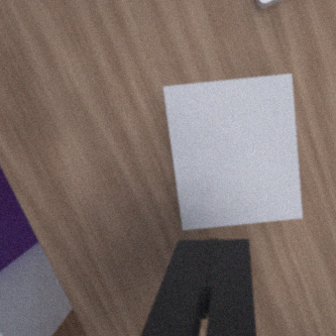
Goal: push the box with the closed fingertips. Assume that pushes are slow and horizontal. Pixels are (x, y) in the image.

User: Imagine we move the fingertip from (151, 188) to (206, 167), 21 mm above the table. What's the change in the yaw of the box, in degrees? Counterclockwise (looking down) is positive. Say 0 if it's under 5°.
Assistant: 0
